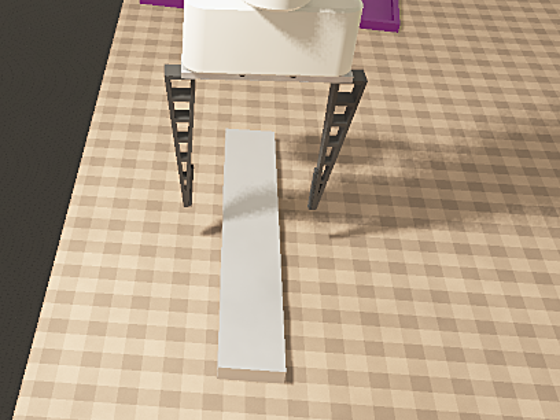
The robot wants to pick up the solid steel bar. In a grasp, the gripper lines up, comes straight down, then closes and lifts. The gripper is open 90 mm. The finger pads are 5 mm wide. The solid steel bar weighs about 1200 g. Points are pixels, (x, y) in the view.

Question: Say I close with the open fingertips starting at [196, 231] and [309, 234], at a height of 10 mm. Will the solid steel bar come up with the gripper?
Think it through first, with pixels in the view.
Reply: Way in: clear.
The fingers overlap it by 3 mm from their tips.
Width at the pads: 44 mm
Once gripped, the pads press on it head-on.
Weight: about 1200 g
Center of mass: [250, 235], 1 mm horizontally from the middle of where it's gripped
The pads can hold that.
Answer: Yes.
